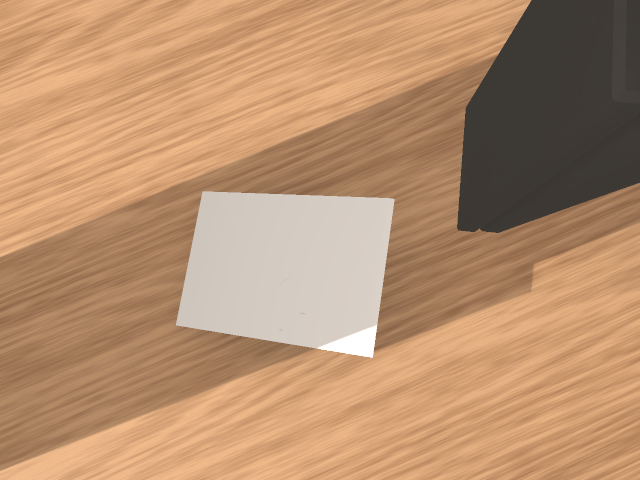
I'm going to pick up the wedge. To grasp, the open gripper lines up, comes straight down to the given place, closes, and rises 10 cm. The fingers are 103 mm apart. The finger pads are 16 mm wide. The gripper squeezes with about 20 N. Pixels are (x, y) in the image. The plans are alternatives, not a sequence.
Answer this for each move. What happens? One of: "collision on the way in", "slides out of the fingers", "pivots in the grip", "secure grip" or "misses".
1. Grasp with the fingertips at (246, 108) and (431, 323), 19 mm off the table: slides out of the fingers
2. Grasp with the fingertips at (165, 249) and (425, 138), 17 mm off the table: slides out of the fingers
